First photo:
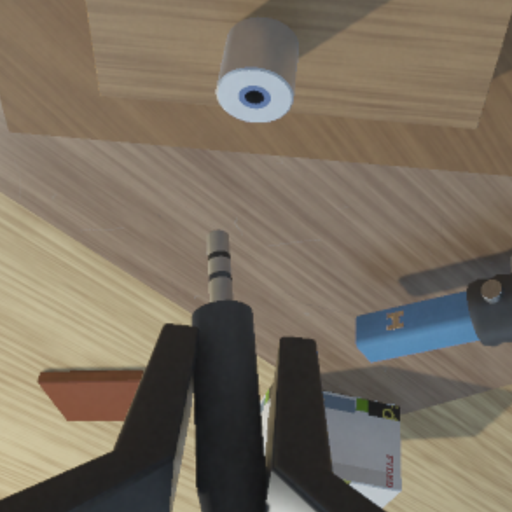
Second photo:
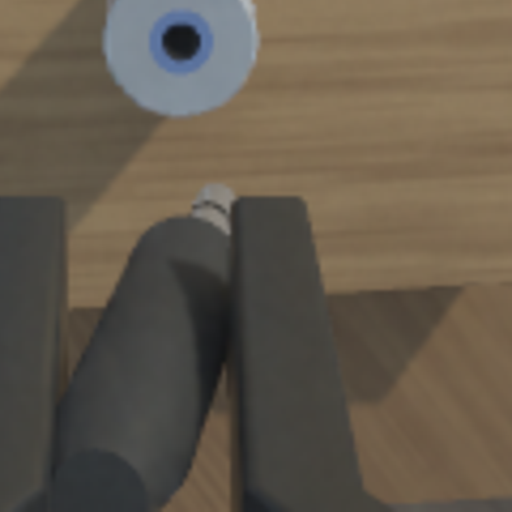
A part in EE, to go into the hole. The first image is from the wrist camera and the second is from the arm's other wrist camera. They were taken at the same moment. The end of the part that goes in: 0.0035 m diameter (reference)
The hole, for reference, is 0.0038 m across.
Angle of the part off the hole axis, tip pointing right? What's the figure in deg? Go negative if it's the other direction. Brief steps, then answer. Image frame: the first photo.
Tip at [217, 233]
30 mm back along its center line: [228, 427]
If it were straight, that would be at [184, 423]
The difference has a component of 44.0 px right
At about 7.59 px/mm, that's 44.0 / 7.59 = 5.8 mm
Its rear end leans asin(5.8 / 30) = 11° that way, so its tip points left
So: -11
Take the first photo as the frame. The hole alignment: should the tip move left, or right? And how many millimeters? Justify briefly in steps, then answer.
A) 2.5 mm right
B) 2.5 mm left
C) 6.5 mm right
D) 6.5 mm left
Tip at [217, 233], hole at [254, 97]
Gap along the axis ≈ 32.7 mm
Pushed straight in, it lands at [242, 89]
Its miss has a component of 13.0 px left
Scale that way ≈ 5.29 px/mm
Offset = 13.0 / 5.29 = 2.5 mm
So: A
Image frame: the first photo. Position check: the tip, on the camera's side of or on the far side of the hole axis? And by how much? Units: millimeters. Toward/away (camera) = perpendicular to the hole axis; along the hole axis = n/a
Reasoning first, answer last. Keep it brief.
The first photo: tip at [217, 233], hole at [254, 97]
The second photo: tip at [217, 203], hole at [181, 41]
Let g be the gap along the axis, d the offset away from the first photo's camera, and s the offset to the right in the first photo
s ≈ -2.5 mm
In the first photo it looks 22.2 mm out along the axis: 0.72 g + 0.7 d + 0.01 s = 22.2
In the second photo it looks 12.4 mm out along the axis: 0.33 g - 0.94 d - 0.1 s = 12.4
Solving: g = 32.4 mm, d = -1.6 mm
So: Camera's side, 1.6 mm
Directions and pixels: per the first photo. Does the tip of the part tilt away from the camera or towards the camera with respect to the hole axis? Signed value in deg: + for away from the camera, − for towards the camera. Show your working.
If it were straight, the part would be seen about 55° from end-on
It's seen about 57° from end-on
Its rear end leans 57 - 55 = 2° away from the camera, so its tip points towards the camera
So: -2
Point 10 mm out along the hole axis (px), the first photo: [248, 136]
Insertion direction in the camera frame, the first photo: [0.05, -0.67, 0.74]
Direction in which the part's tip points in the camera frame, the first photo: [-0.14, -0.70, 0.70]
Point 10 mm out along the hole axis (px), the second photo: [183, 79]
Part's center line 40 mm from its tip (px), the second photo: [113, 461]
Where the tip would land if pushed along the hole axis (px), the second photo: [205, 59]
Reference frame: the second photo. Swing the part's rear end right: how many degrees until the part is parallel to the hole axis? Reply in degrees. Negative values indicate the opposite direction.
11
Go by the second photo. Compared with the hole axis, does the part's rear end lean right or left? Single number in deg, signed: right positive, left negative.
-11
